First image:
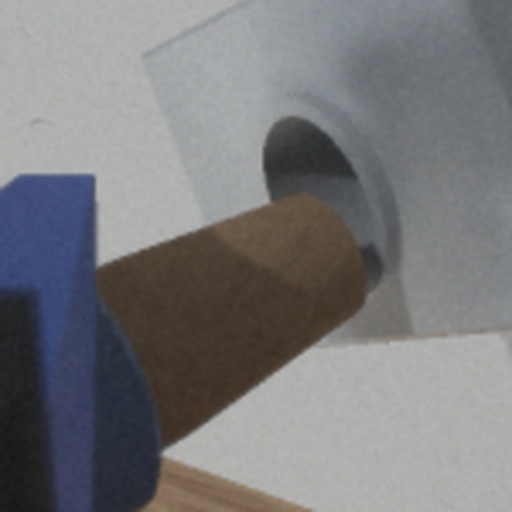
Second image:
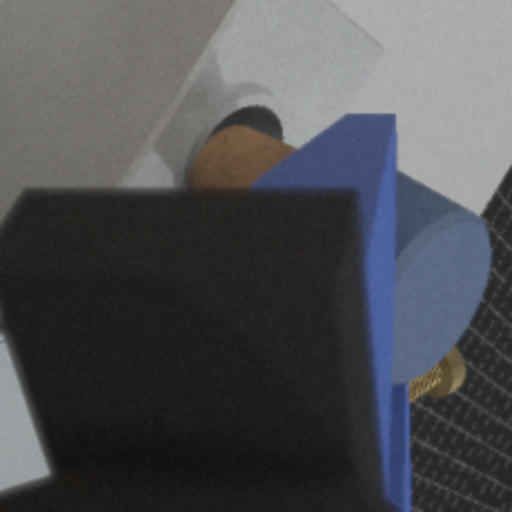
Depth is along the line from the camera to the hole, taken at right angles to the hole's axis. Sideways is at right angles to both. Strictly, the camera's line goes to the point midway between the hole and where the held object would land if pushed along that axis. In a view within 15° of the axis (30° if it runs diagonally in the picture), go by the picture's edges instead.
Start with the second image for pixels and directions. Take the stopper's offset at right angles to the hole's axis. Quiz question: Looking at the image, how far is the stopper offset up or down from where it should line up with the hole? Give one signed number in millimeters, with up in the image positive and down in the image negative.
-1.8 mm
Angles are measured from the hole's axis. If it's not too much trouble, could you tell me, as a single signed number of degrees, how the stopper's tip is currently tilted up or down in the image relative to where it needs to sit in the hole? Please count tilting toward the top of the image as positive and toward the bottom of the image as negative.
+2°
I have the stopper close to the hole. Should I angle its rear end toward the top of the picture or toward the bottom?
Top
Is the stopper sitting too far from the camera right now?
No
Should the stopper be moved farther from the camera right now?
Yes
